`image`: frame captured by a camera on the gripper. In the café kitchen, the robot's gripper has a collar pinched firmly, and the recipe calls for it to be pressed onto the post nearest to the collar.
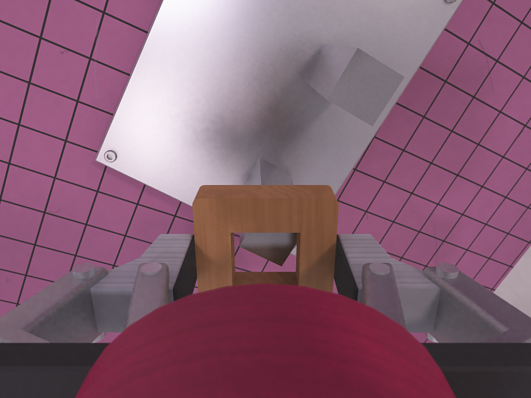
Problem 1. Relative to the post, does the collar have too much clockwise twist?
No.

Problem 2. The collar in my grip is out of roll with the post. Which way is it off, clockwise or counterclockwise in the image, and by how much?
Counterclockwise, by 29°.

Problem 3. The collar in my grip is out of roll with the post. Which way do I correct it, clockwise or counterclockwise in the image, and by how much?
Clockwise, by 29°.

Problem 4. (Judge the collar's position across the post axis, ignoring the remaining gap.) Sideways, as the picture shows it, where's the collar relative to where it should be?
Too far left

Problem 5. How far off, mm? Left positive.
2.3 mm

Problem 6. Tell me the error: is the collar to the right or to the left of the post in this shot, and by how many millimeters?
To the left, 2.3 millimeters

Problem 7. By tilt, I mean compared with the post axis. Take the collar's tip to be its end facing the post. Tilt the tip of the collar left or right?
Left

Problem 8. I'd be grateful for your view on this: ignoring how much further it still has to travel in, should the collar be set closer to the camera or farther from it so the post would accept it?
closer
